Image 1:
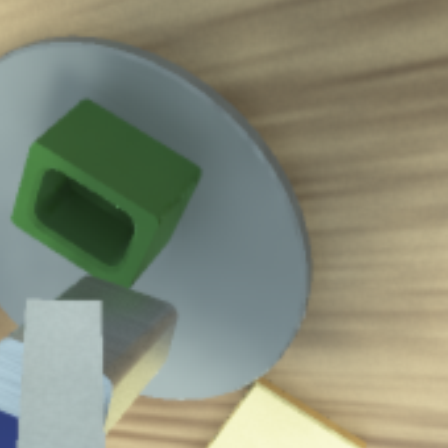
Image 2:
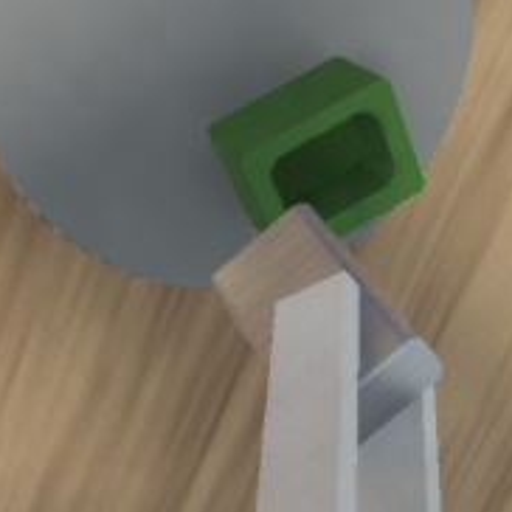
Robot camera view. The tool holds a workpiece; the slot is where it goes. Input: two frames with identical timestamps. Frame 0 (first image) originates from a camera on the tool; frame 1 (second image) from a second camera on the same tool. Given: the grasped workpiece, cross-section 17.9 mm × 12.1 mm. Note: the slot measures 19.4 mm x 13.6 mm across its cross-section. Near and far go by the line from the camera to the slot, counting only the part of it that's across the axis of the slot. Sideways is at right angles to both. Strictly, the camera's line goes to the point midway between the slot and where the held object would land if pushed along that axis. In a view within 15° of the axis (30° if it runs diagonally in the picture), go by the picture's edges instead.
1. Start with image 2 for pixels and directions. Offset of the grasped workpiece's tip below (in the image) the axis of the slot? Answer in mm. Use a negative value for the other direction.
6.0
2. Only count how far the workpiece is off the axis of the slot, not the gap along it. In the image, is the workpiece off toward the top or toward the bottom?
Bottom
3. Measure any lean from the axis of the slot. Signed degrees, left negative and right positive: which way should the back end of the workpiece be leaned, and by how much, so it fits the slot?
-8°
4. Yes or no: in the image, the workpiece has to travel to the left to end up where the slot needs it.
No
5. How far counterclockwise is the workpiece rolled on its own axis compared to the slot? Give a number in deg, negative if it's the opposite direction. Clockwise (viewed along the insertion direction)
15
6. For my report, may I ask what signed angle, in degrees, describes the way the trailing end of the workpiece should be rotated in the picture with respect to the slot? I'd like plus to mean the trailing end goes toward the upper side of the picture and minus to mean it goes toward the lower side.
+18°
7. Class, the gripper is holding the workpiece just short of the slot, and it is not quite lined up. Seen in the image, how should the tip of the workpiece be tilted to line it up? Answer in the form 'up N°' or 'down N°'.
down 18°
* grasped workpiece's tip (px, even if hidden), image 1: (123, 320)
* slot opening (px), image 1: (80, 221)
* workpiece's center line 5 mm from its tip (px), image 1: (112, 331)
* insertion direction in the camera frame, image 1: [0.53, -0.62, 0.58]
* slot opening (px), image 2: (337, 173)
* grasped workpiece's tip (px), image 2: (272, 258)
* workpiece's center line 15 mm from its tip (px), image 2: (324, 326)
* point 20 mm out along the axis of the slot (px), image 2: (394, 216)
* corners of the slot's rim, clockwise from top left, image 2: (267, 166), (375, 106), (402, 180), (300, 239)
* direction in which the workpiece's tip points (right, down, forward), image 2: [-0.51, -0.66, 0.55]
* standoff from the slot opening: 13.7 mm
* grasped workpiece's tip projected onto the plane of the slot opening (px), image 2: (241, 225)
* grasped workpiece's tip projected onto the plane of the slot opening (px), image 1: (160, 274)
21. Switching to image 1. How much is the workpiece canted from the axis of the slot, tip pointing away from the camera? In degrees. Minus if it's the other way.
19
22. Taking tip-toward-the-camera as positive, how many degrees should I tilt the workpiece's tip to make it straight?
19 degrees
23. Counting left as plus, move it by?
16.9 mm
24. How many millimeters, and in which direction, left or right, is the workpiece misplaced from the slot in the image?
16.9 mm, right
